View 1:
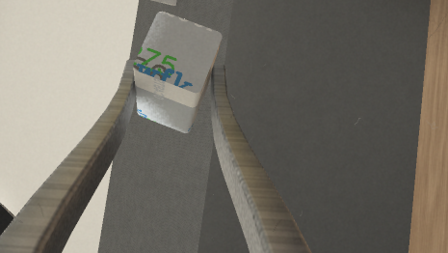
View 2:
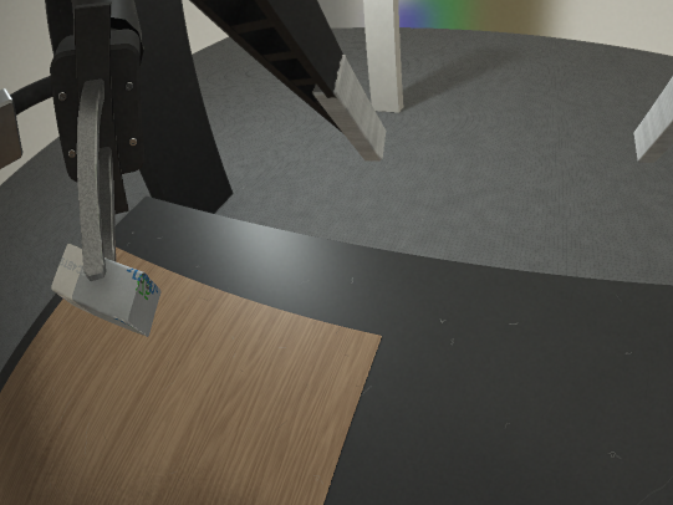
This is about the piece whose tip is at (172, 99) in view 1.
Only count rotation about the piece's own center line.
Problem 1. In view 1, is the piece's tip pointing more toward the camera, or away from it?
away

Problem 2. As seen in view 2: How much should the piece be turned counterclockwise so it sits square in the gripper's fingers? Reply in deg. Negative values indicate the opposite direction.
-18
